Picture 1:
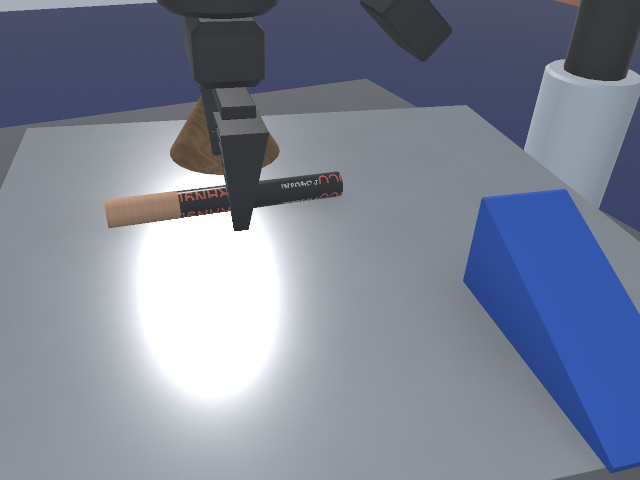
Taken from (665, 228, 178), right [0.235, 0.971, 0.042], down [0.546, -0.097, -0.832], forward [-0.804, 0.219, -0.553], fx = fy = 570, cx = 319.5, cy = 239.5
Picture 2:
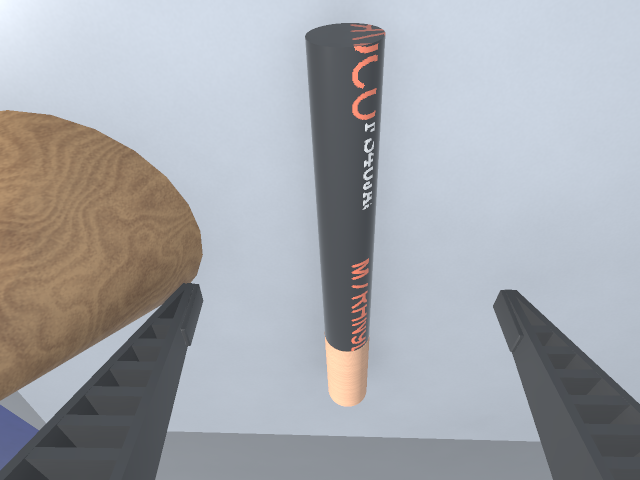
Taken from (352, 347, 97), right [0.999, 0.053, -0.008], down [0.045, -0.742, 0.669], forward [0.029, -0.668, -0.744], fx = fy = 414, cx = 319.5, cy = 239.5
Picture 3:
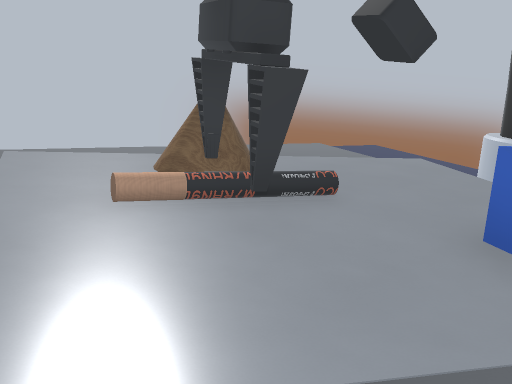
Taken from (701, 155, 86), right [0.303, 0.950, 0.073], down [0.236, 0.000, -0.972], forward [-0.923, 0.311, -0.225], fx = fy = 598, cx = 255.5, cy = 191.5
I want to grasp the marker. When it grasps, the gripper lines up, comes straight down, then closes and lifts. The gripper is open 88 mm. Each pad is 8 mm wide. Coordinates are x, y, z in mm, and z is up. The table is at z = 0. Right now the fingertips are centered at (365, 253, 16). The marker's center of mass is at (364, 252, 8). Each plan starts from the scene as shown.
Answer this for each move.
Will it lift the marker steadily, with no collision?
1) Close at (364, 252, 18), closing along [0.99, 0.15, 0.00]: No
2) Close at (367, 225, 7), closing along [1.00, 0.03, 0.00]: Yes
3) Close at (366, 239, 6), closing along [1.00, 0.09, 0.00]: Yes
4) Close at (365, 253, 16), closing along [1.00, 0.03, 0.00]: No
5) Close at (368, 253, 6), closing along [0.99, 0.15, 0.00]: Yes
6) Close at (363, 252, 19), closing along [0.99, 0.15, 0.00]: No
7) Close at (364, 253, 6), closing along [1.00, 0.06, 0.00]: Yes
